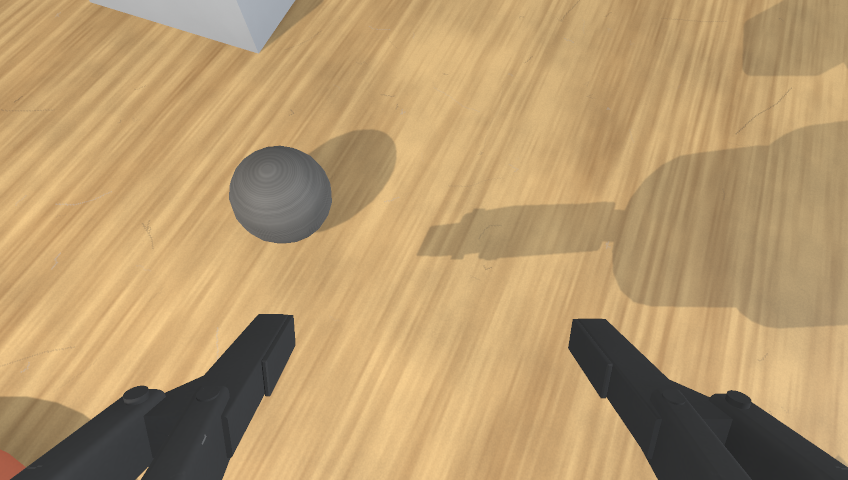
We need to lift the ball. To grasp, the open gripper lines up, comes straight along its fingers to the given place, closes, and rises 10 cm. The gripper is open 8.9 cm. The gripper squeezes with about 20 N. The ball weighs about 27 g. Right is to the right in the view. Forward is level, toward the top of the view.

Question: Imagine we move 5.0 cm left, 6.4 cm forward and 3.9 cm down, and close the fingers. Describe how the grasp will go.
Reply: It's held firmly, and lifts cleanly.

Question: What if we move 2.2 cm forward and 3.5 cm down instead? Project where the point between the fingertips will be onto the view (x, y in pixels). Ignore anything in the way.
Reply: (428, 293)

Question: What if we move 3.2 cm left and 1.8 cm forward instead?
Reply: (338, 276)
